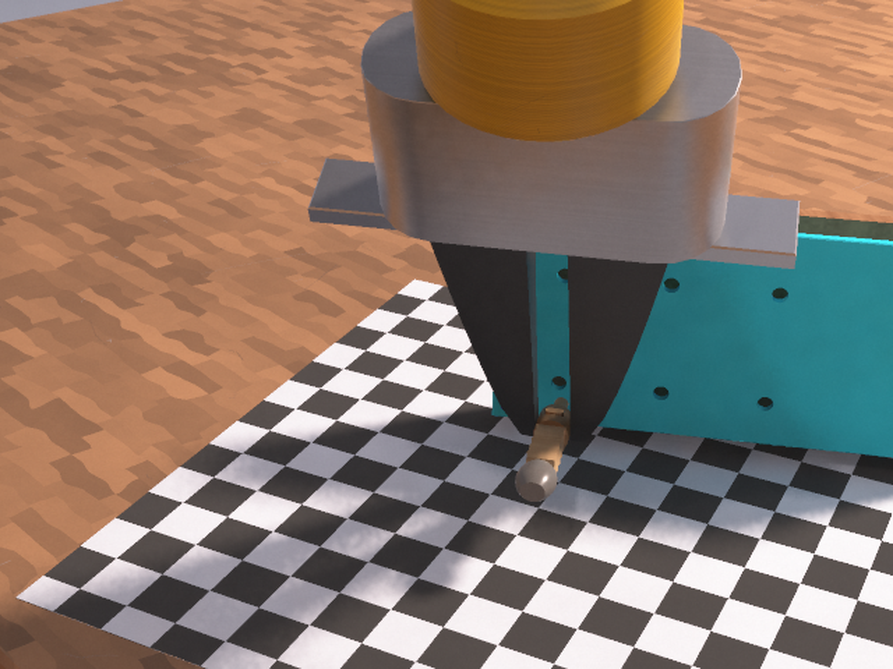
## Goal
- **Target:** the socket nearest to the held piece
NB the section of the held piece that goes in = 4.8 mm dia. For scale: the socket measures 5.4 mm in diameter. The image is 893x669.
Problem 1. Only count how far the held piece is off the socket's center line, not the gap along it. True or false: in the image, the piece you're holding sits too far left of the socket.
False

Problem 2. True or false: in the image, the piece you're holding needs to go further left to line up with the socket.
True

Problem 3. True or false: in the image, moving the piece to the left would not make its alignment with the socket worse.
True

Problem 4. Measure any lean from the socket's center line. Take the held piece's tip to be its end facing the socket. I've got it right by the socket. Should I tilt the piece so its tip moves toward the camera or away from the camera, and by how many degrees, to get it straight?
Tip toward the camera, 5°

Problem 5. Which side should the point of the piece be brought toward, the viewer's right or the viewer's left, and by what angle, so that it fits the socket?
The viewer's left, 2°
